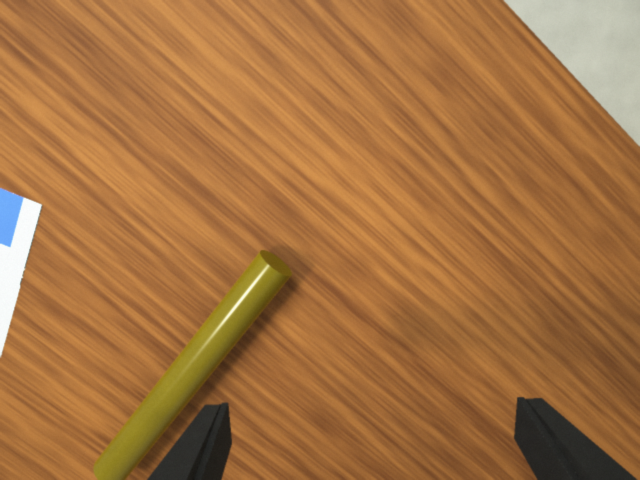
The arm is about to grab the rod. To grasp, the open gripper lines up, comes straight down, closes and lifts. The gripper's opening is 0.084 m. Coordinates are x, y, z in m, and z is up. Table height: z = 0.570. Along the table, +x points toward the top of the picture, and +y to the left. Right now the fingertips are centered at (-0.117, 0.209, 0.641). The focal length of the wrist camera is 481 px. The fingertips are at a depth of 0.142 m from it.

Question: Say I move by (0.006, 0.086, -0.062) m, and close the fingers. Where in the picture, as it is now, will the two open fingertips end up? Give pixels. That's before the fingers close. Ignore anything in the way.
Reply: (55, 317) and (253, 312)

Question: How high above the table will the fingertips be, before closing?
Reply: 0.009 m

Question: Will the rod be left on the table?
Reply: Yes

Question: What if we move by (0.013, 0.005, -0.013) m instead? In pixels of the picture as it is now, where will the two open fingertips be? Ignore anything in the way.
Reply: (220, 361) and (486, 355)

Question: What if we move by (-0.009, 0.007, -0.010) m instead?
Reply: (217, 427) and (478, 422)

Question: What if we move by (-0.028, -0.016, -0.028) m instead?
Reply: (293, 442) and (524, 438)

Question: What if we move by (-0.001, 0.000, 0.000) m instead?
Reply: (230, 425) and (513, 420)

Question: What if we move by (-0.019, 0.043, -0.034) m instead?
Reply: (137, 409) and (360, 405)

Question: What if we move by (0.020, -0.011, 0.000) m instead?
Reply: (265, 362) and (561, 356)

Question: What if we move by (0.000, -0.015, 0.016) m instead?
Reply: (274, 460) and (595, 455)
